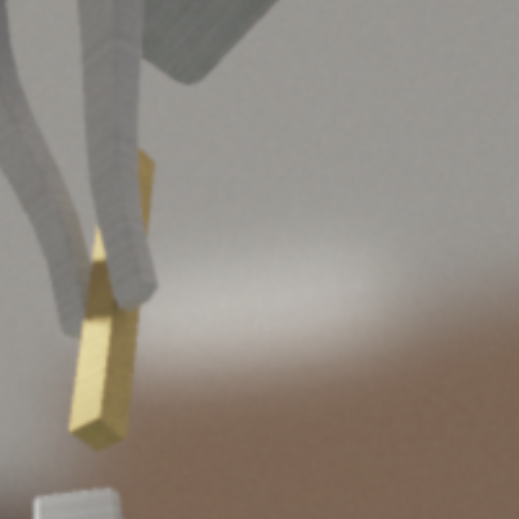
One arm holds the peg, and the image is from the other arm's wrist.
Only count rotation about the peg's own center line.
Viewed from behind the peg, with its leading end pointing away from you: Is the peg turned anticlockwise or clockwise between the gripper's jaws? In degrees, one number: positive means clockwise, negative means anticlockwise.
-4

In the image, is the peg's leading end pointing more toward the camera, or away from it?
Toward
